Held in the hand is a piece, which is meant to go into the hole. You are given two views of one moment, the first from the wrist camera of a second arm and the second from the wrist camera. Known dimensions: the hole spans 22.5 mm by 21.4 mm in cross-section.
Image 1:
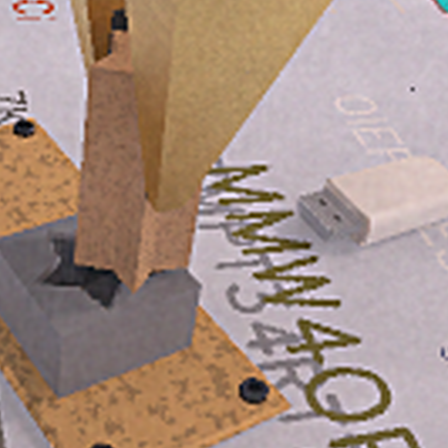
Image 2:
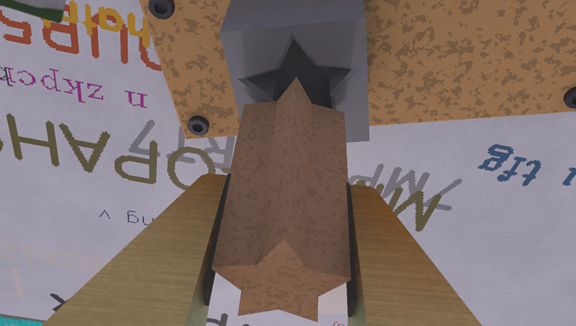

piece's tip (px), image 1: (130, 252)
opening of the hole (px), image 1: (94, 263)
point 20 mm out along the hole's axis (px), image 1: (102, 180)
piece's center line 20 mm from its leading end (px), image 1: (140, 169)
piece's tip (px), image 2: (293, 121)
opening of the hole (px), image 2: (300, 90)
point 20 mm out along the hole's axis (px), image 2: (296, 150)
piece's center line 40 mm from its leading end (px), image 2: (281, 270)
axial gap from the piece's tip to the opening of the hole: 1.9 mm
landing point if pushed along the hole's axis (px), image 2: (293, 116)
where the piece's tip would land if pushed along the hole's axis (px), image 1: (129, 260)
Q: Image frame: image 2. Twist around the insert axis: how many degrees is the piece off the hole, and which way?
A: 11°, clockwise
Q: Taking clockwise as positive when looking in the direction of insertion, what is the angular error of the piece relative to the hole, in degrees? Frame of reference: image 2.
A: 11°
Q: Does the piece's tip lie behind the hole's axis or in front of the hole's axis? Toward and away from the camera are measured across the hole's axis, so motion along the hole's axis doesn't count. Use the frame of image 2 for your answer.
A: behind
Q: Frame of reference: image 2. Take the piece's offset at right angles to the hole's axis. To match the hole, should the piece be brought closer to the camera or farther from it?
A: Closer
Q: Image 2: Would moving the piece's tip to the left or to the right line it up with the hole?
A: right
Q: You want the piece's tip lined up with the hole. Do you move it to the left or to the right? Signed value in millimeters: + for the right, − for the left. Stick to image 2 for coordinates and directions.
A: +1.0
